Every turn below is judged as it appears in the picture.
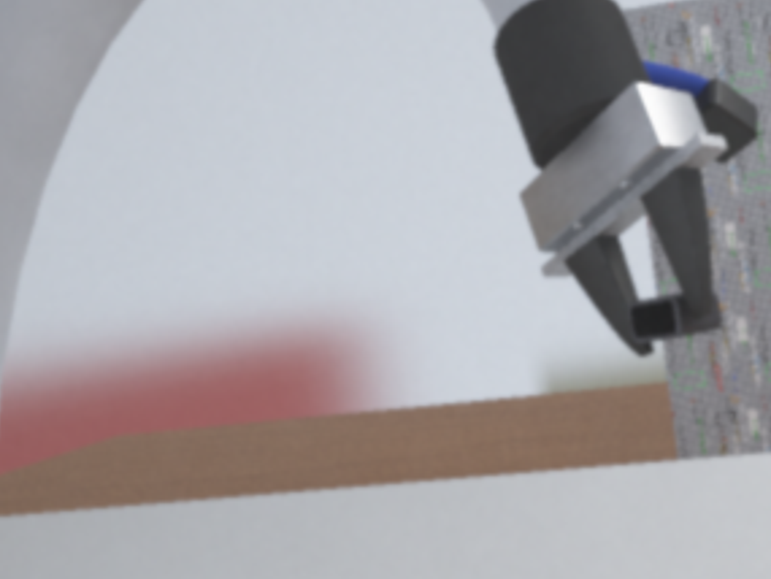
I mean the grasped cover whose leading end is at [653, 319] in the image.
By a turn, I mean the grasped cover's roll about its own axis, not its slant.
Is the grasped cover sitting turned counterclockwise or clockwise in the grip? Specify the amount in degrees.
Clockwise, 20°
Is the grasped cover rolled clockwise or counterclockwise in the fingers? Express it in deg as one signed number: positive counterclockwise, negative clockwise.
-20
